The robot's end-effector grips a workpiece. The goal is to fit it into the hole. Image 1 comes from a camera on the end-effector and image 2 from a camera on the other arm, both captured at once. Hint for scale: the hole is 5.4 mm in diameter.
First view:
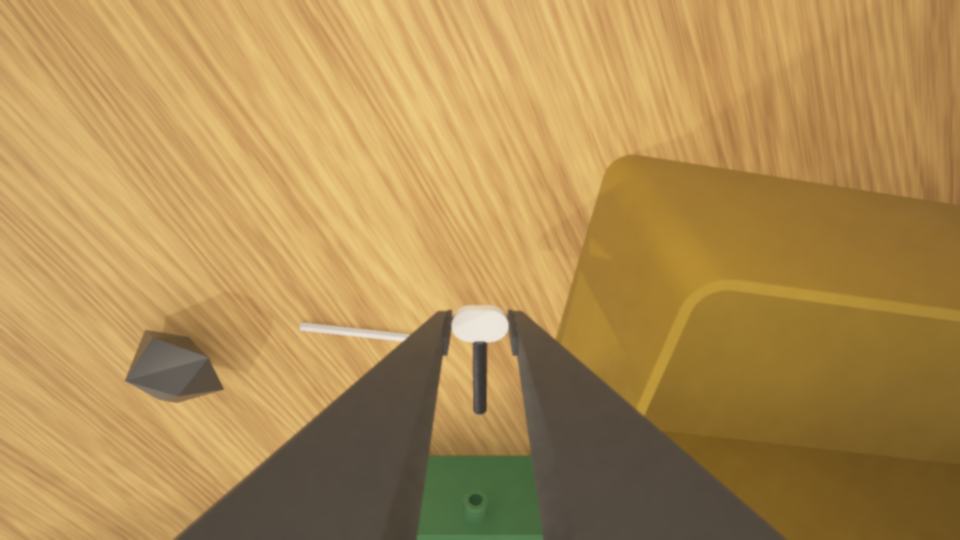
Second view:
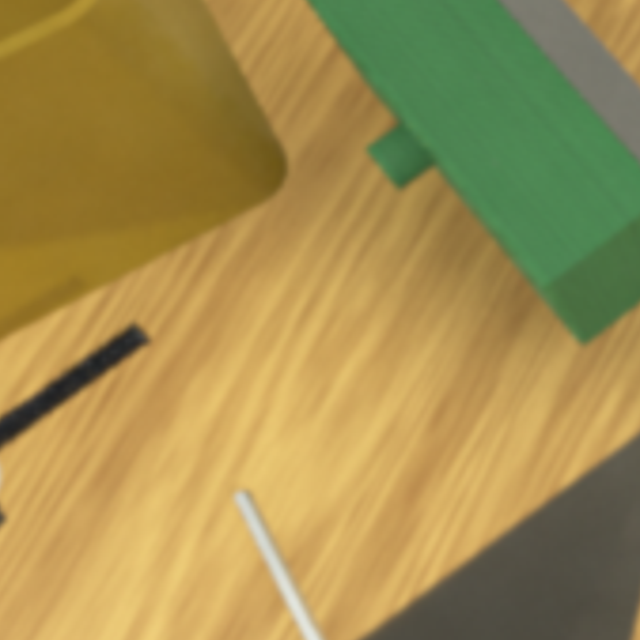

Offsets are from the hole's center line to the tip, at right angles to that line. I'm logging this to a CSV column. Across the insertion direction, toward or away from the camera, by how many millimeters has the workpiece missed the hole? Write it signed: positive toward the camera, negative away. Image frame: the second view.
-0.9
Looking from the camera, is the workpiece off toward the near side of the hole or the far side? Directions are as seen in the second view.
Far side
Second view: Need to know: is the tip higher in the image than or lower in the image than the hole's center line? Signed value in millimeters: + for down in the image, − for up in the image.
-1.4
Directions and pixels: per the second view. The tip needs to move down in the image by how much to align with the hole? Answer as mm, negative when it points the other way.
1.4
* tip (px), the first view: (480, 410)
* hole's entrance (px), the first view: (475, 499)
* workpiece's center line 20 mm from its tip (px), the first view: (480, 366)
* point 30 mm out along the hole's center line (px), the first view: (475, 448)
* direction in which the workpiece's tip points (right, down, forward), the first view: [0.00, 0.86, 0.52]
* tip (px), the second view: (142, 331)
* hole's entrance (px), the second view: (381, 170)
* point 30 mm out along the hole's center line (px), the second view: (241, 270)
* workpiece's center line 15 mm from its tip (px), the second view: (67, 385)
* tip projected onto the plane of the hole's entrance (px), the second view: (376, 164)
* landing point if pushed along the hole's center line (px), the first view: (480, 499)
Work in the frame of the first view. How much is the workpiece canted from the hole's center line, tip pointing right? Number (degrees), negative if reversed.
0.0
